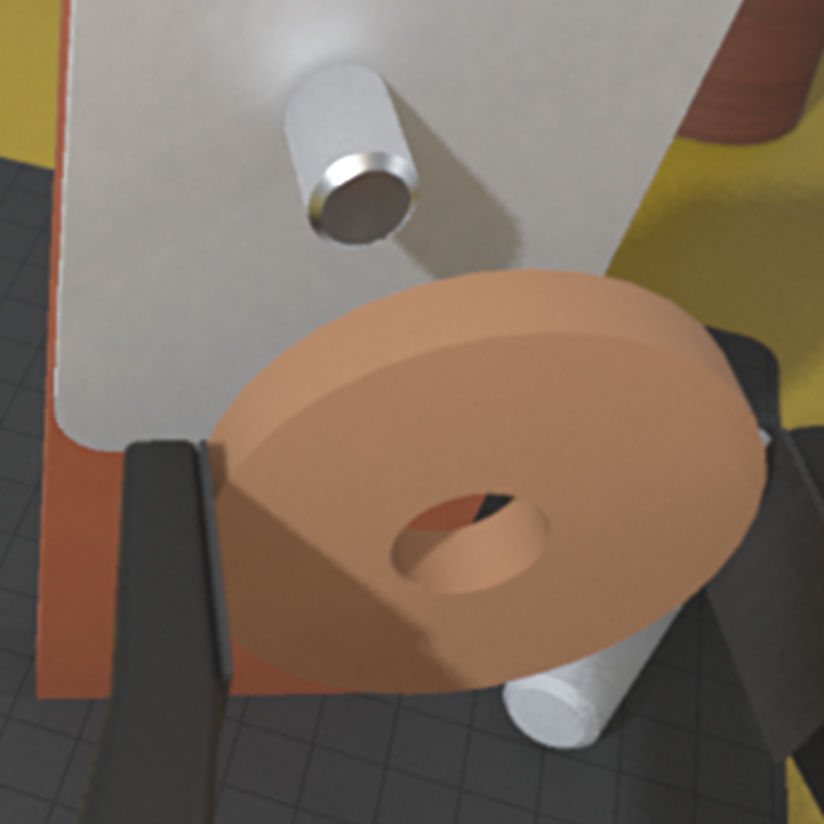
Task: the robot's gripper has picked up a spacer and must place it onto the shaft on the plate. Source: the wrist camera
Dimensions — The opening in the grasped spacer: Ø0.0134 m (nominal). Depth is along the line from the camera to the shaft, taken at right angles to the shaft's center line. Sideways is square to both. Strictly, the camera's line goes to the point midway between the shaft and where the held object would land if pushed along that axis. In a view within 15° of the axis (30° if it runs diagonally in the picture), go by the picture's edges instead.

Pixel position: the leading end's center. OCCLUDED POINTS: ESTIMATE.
[452, 482]
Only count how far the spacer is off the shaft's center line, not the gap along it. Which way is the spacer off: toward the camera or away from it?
Away from the camera, 7.5 mm.
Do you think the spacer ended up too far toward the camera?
No
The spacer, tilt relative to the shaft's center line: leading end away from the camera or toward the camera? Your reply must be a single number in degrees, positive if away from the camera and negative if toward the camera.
3
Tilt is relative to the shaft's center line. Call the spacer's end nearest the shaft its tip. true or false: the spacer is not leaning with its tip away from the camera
false
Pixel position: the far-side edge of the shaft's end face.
[375, 241]
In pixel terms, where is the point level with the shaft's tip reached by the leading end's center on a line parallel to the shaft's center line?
[384, 262]
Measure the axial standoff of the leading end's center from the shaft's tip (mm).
30.9
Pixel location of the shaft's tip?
[365, 208]
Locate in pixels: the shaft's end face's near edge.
[354, 173]
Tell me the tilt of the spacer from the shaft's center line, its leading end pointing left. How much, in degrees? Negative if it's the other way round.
-2
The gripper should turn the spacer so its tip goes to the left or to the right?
So the tip goes to the left.
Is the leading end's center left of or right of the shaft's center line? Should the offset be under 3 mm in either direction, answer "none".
none
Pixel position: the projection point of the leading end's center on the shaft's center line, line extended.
[433, 432]
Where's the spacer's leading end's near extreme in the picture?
[394, 290]
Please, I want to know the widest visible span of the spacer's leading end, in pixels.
552
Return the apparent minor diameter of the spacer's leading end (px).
346
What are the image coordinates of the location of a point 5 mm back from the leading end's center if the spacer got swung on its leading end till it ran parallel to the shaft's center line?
[465, 525]
